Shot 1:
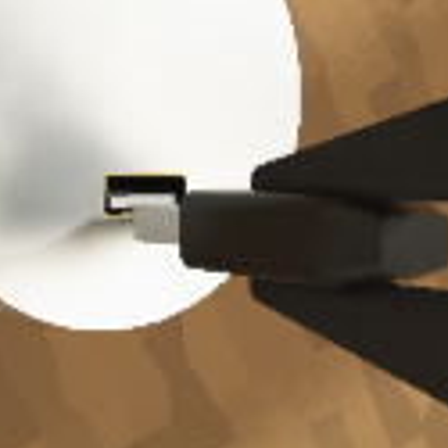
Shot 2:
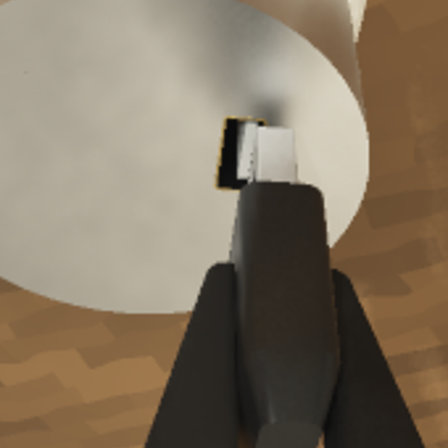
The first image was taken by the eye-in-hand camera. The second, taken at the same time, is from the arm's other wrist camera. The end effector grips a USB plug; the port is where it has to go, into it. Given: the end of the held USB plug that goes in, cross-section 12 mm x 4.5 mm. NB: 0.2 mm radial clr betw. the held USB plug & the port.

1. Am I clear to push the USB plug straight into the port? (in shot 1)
Not yet. Swing the USB plug's rear end 3° toward the camera, pivoting on its tip. Move the USB plug 3 mm up in the image and 2 mm toward the camera. Then slide it straight in.
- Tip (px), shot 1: (170, 221)
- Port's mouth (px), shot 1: (145, 194)
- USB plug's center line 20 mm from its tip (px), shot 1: (278, 231)
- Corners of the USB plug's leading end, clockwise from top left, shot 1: (132, 204), (207, 202), (207, 237), (132, 241)
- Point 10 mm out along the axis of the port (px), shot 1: (192, 197)
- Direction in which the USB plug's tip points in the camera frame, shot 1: [-0.55, -0.01, 0.84]
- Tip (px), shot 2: (269, 164)
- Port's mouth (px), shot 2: (240, 155)
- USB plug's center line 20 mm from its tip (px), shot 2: (276, 287)
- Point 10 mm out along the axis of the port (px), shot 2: (240, 214)
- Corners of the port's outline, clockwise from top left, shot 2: (226, 117), (265, 121), (253, 190), (216, 187)
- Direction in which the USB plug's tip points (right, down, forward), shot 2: [0.00, -0.71, 0.70]
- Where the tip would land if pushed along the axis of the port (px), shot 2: (268, 147)
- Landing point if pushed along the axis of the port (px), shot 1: (157, 220)
